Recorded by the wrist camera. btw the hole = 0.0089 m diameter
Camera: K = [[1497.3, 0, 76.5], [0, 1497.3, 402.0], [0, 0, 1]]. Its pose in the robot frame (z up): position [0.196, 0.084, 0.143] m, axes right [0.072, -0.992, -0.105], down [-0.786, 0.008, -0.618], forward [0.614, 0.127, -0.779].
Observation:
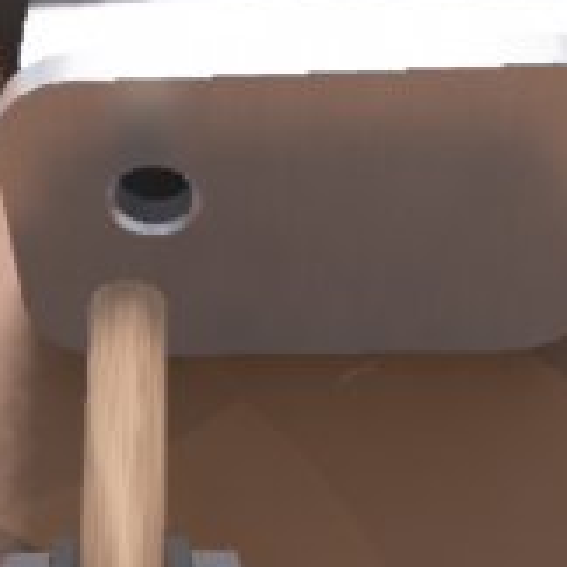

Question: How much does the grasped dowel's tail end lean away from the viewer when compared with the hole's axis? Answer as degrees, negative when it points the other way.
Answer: 4

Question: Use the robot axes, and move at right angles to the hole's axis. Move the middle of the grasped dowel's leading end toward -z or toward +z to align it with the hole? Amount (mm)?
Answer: +z, 3.5 mm

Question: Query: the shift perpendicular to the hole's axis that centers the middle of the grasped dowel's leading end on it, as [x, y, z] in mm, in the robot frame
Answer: [0.0, -2.5, 3.5]

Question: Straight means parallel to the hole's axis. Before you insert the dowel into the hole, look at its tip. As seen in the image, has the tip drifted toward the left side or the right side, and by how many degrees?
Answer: The left side, 2 degrees

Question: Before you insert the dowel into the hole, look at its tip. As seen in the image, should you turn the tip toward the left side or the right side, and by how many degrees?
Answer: The right side, 2 degrees

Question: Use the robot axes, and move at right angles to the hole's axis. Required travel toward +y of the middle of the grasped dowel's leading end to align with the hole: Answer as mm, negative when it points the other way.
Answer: -2.5

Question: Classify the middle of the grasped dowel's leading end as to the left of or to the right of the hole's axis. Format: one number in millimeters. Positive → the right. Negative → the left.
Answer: -2.1

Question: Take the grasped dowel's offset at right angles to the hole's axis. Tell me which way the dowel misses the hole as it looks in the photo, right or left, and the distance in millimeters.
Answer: Left, 2.1 millimeters

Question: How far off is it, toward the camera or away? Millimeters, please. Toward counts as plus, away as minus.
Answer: -3.7 mm

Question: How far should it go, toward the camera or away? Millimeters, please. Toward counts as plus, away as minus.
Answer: +3.7 mm

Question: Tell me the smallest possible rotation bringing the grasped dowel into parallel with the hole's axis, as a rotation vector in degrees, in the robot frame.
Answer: [0, 4, -2]
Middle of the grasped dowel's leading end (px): (128, 297)
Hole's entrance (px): (153, 201)
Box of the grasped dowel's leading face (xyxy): [98, 279, 157, 316]
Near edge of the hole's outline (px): (155, 171)
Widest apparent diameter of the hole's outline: 80 px
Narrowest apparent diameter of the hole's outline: 58 px
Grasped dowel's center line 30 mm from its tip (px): (123, 542)
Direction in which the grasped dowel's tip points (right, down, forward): [0.04, -0.82, 0.56]
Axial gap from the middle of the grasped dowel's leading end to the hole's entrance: 11.1 mm
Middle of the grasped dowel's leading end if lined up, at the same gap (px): (149, 275)
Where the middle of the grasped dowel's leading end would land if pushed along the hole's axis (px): (133, 224)
